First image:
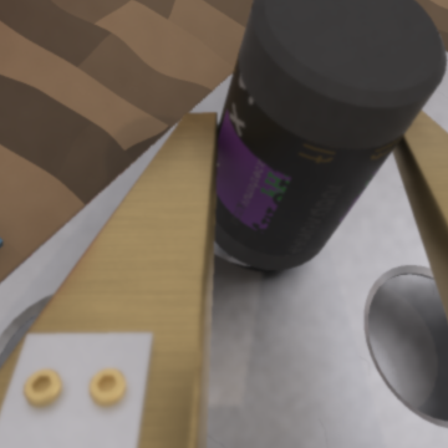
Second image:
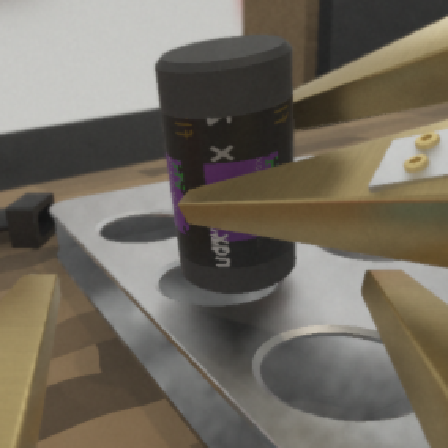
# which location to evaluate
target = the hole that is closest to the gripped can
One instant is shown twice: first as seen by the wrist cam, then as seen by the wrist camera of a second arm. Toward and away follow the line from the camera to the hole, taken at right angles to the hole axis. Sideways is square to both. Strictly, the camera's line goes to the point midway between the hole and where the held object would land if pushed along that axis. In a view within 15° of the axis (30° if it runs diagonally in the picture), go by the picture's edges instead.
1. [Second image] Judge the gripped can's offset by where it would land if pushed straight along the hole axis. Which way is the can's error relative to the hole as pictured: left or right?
Right
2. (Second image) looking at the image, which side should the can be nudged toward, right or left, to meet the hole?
left
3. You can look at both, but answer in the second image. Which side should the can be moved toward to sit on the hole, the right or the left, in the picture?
left
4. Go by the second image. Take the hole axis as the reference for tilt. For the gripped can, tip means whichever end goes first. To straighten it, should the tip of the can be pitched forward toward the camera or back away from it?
The tip should be pitched forward toward the camera.
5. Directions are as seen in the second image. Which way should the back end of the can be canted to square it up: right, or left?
It should be canted right.
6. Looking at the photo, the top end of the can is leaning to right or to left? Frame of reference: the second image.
left
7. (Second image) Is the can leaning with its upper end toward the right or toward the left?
Its upper end is leaning toward the left.
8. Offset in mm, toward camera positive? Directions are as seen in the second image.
-1 mm
